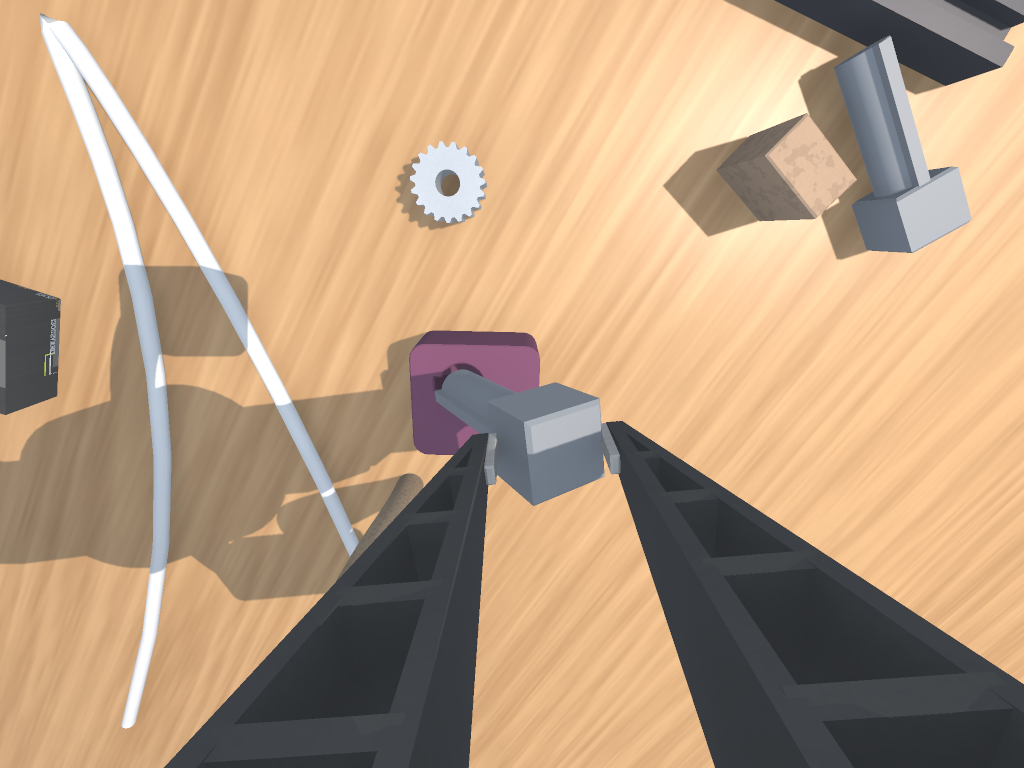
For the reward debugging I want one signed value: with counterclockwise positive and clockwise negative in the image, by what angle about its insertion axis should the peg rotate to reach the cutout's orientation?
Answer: -7.4°
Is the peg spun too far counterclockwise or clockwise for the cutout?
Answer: Counterclockwise
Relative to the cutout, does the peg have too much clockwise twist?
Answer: No.
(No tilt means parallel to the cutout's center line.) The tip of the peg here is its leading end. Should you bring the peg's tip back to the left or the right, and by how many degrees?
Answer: The right, 24.4°
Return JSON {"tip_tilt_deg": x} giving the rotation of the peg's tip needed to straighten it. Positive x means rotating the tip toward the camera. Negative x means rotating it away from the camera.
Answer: {"tip_tilt_deg": 14.3}
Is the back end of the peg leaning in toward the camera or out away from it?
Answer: toward
